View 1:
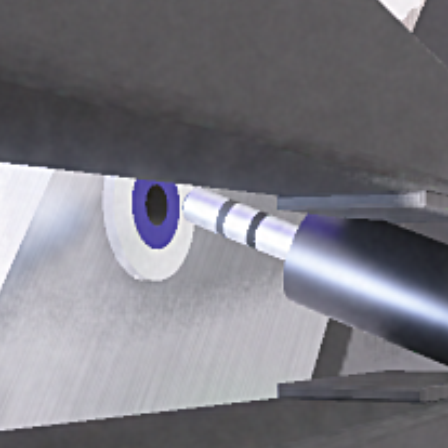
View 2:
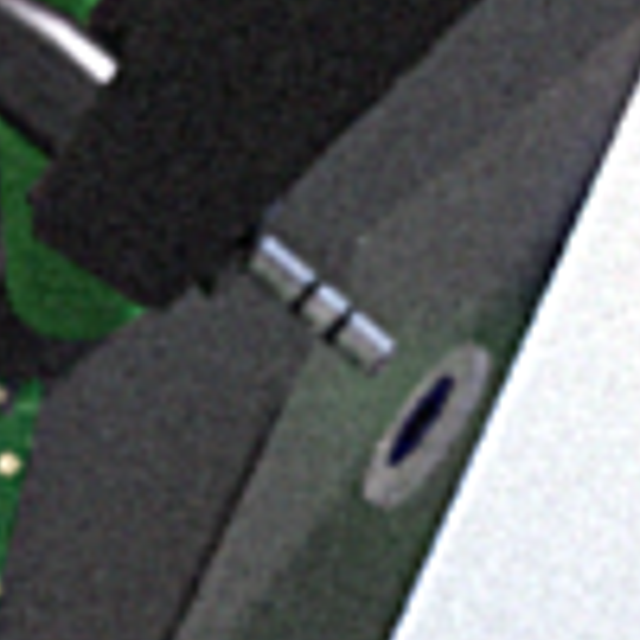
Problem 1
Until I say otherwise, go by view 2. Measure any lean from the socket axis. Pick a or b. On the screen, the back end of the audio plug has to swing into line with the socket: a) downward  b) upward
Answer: a
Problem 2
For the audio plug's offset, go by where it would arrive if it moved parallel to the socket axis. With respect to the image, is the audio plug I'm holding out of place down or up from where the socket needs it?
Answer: up
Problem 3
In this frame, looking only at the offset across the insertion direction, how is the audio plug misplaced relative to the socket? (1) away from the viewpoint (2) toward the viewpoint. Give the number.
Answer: 2
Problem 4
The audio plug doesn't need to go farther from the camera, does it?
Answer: Yes, it does.
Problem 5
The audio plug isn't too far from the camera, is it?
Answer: No, it isn't.
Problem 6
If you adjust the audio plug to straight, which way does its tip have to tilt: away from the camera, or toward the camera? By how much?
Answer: Away from the camera, 19 degrees
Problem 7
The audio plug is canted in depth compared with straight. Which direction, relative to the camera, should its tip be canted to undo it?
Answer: Away from the camera
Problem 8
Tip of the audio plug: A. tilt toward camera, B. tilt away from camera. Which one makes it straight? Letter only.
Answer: B
